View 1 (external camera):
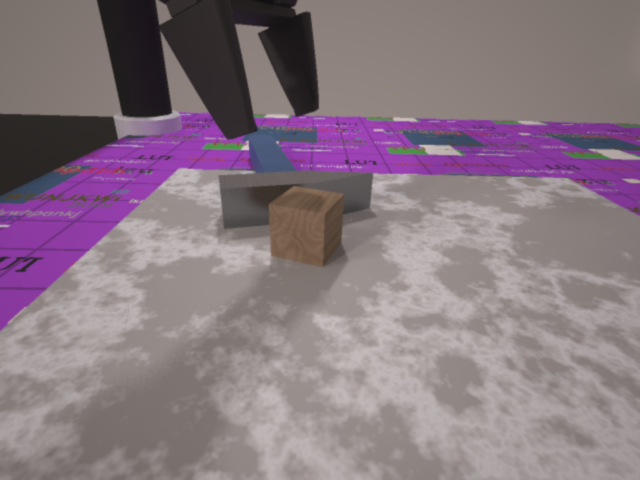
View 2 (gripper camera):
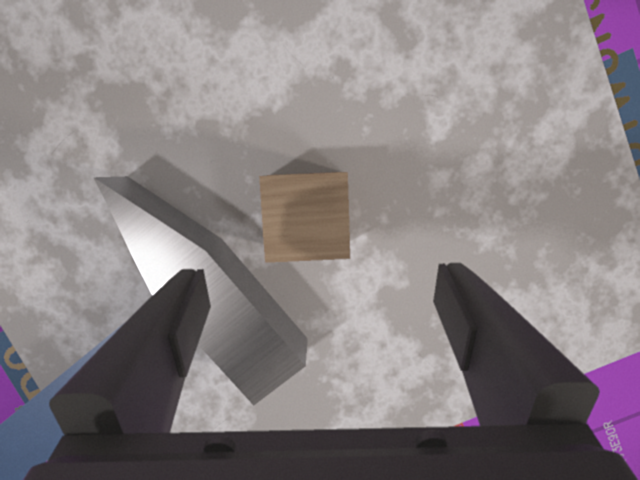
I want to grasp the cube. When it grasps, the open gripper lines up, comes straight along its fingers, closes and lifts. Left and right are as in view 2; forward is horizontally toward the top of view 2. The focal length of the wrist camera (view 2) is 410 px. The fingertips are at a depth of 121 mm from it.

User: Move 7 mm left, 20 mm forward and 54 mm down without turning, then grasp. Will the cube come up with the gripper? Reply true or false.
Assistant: true
